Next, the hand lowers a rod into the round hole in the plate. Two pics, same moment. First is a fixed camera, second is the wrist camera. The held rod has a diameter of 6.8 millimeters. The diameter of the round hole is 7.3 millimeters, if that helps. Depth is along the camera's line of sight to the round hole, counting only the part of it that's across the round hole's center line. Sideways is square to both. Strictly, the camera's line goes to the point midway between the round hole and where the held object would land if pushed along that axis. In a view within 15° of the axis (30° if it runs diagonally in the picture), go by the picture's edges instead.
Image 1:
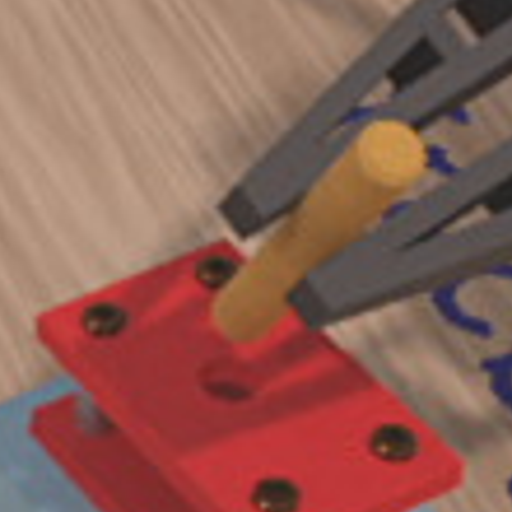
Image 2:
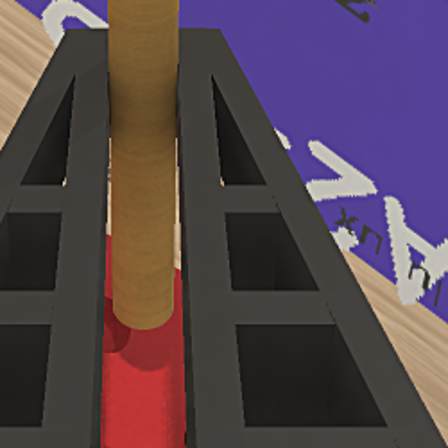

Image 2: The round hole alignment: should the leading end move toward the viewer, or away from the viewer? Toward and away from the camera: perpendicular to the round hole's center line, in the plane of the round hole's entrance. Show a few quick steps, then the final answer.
Image 2: leading end at (143, 311), round hole at (102, 323)
Image 1: leading end at (239, 316), round hole at (230, 378)
Let g be the gap along the axis, d the offset away from image 2's camera, and s the offset to the right in image 2
s ≈ 2.3 mm
In image 2 it looks 4.1 mm out along the axis: 0.65 g + 0.76 d - 0.01 s = 4.1
In image 1 it looks 6.9 mm out along the axis: 0.73 g - 0.16 d + 0.66 s = 6.9
Solving: g = 7.2 mm, d = -0.7 mm
Final answer: away
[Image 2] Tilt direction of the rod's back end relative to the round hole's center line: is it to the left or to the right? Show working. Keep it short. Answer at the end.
Leading end at (143, 311)
30 mm back along its center line: (143, 94)
If it were straight, that would be at (292, 158)
The difference has a component of 151.7 px to the left
At about 10.31 px/mm, that's 151.7 / 10.31 = 14.7 mm
Its back end leans asin(14.7 / 30) = 29° that way, so its leading end points to the right
Final answer: left
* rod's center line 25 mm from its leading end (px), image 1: (310, 239)
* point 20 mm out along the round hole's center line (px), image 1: (245, 241)
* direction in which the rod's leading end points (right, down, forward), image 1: [-0.18, 0.42, 0.89]
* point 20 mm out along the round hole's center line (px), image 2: (190, 230)
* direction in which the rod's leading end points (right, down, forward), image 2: [0.00, 0.87, 0.49]
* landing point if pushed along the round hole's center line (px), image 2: (112, 342)
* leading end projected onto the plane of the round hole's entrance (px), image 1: (234, 364)
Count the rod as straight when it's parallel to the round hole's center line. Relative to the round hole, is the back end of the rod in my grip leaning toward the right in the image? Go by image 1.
Yes
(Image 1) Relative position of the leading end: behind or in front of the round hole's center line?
behind
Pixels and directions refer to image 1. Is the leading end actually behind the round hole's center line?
yes
